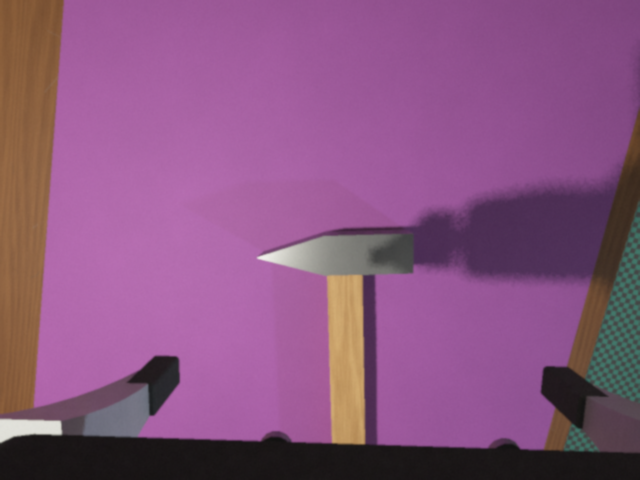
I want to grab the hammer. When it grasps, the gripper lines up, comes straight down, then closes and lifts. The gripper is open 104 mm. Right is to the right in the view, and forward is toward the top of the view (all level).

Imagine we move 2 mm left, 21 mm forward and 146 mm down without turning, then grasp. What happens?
It slips out as the fingers close.

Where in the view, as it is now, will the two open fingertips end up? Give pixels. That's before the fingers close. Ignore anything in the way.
(261, 236) and (417, 239)

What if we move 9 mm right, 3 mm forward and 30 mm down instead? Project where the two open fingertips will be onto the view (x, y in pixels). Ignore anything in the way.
(236, 325) and (521, 332)

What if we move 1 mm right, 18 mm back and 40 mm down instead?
(224, 364) and (483, 371)

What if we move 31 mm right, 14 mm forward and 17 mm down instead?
(290, 306) and (610, 313)

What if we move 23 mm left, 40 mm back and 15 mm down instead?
(137, 458) and (439, 468)

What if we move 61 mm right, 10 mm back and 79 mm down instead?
(363, 314) and (573, 319)

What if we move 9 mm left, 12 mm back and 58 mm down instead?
(213, 332) and (444, 338)
